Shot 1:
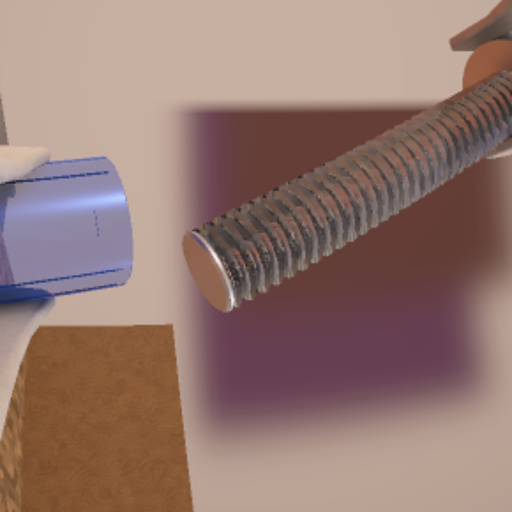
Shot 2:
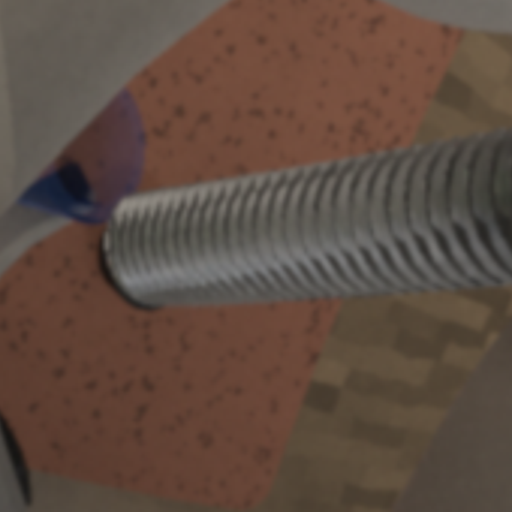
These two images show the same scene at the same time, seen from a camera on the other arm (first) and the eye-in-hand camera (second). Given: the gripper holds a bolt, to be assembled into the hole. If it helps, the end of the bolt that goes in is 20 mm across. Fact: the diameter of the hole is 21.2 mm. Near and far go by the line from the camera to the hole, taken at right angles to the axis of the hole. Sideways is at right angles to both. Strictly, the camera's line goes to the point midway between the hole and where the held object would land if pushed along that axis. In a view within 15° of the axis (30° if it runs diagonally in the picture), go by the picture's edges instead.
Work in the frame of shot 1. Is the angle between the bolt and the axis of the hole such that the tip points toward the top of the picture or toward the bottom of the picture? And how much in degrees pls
down, 15°
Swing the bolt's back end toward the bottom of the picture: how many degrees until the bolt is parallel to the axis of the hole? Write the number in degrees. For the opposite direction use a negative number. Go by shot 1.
+15
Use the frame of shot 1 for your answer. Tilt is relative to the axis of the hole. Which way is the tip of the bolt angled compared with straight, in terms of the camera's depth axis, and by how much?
Away from the camera, 5°
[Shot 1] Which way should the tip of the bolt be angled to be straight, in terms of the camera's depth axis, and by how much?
Toward the camera, 5°
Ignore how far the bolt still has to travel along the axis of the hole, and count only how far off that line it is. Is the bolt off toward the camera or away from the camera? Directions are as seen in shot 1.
toward the camera
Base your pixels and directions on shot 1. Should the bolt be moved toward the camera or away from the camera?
away from the camera
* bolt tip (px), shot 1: (203, 273)
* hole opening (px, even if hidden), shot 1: (111, 221)
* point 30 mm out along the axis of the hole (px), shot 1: (236, 202)
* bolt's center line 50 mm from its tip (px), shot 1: (377, 180)
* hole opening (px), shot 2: (95, 148)
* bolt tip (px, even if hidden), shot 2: (148, 248)
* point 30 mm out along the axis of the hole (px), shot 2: (202, 171)
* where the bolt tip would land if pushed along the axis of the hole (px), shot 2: (92, 233)
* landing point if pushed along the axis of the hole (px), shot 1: (131, 287)
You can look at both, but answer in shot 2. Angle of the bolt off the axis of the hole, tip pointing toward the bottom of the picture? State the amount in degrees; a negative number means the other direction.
+11
